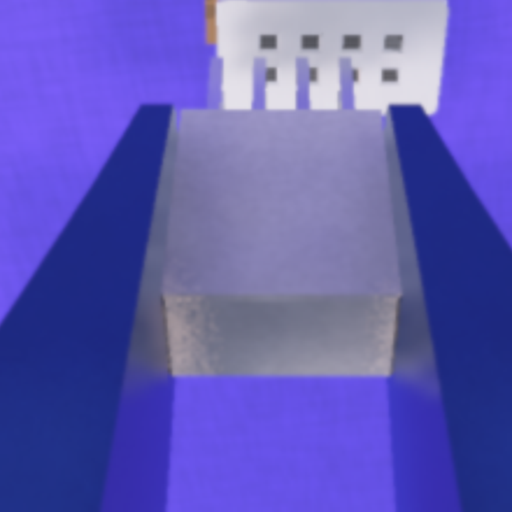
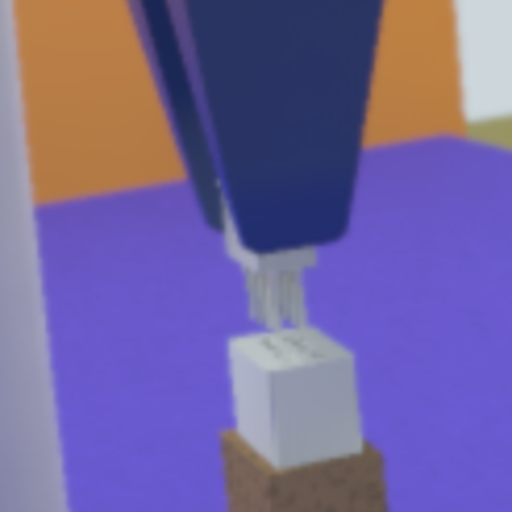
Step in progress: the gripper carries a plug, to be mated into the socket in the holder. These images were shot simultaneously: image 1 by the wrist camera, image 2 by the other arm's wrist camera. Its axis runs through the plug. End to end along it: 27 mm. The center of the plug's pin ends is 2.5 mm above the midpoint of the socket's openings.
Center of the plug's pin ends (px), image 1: (281, 79)
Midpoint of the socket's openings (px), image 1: (330, 60)
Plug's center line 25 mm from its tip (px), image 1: (281, 312)
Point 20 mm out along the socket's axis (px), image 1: (340, 228)
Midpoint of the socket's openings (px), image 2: (289, 347)
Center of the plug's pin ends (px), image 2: (277, 323)
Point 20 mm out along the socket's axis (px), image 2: (274, 202)
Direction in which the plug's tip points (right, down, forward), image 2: [0.07, 0.97, 0.22]
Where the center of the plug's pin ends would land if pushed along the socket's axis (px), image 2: (279, 341)
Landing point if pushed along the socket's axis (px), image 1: (281, 60)

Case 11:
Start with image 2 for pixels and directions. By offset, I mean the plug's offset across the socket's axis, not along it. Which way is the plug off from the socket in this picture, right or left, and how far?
Left, 1 mm

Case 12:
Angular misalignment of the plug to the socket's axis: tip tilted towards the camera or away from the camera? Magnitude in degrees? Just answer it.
0°

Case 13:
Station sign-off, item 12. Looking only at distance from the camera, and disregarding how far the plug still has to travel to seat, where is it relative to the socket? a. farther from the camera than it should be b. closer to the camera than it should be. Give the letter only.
a
